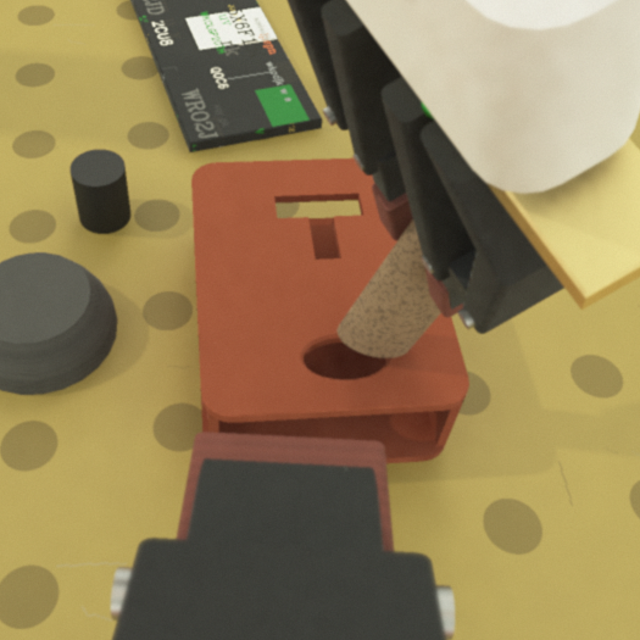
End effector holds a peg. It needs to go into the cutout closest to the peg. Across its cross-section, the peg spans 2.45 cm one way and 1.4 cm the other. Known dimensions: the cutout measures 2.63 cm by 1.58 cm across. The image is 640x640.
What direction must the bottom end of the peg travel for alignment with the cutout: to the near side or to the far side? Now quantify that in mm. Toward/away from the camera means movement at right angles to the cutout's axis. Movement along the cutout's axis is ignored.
6.0 mm to the near side
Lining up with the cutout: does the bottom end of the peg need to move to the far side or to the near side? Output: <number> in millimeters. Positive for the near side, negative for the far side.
6.0
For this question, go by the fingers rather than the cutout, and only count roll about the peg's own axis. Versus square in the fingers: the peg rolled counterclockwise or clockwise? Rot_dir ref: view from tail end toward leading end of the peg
clockwise
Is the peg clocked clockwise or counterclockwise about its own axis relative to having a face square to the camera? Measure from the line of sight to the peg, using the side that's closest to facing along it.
counterclockwise
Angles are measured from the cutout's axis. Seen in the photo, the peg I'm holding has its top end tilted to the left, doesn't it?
No
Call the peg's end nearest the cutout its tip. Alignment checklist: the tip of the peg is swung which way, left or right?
left
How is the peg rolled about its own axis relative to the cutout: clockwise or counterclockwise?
clockwise
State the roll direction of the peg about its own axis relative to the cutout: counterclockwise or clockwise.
clockwise
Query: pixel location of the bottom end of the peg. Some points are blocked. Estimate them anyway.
(372, 339)
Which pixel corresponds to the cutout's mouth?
(345, 356)
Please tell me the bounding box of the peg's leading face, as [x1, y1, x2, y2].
[339, 322, 405, 356]
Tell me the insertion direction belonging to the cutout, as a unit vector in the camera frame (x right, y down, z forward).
[-0.04, 0.63, 0.78]
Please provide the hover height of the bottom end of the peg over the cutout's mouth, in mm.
3.4
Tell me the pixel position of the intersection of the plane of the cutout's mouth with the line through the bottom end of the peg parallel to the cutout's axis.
(371, 346)
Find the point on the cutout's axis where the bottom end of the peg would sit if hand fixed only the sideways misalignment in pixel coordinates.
(346, 349)
